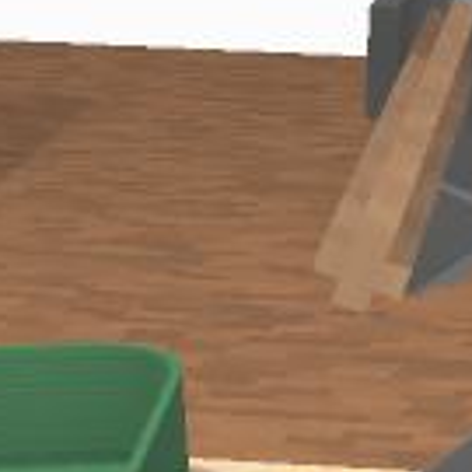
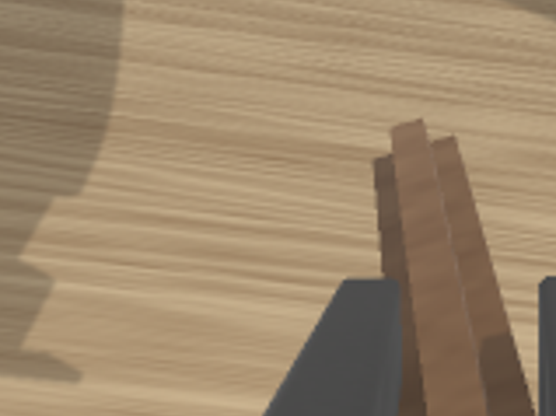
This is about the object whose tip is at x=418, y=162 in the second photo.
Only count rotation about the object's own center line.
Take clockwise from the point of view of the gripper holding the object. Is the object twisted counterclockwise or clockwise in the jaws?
Counterclockwise

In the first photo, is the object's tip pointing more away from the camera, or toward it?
Toward

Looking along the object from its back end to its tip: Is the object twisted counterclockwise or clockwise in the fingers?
Counterclockwise
